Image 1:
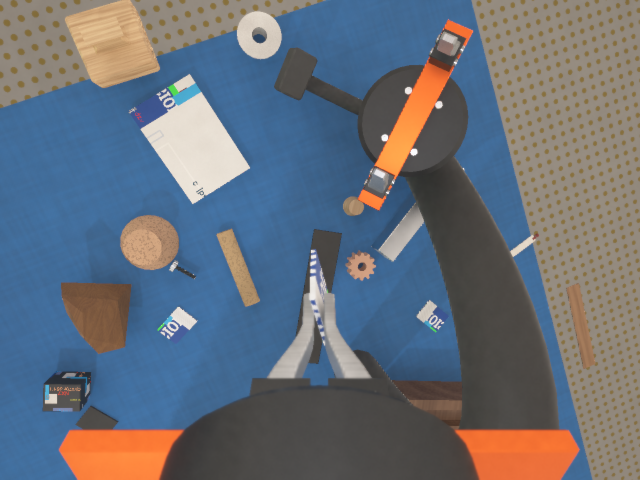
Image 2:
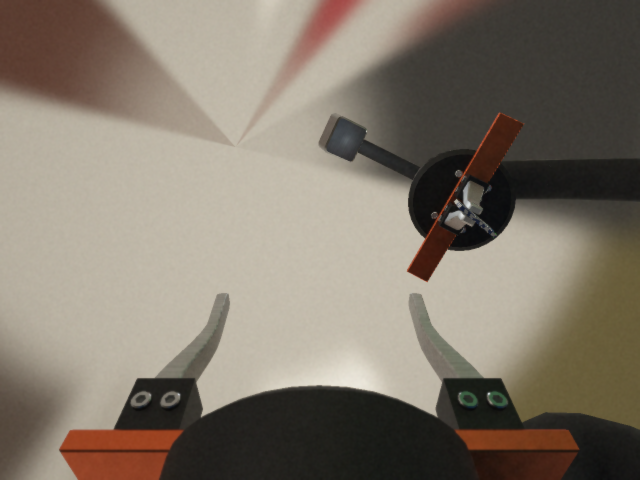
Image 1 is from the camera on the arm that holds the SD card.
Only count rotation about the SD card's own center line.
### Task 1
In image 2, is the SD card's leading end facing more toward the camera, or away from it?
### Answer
Toward
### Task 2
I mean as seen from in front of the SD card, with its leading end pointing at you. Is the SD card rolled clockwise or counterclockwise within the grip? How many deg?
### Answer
Clockwise, 13°
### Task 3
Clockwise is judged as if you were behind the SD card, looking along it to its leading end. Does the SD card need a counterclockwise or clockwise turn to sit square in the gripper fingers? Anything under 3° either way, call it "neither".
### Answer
Clockwise
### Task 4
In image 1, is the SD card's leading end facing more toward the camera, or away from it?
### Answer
Away
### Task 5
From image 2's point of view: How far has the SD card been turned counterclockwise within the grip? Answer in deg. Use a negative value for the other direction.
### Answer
-13
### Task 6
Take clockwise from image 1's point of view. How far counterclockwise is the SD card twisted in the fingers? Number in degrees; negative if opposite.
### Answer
13
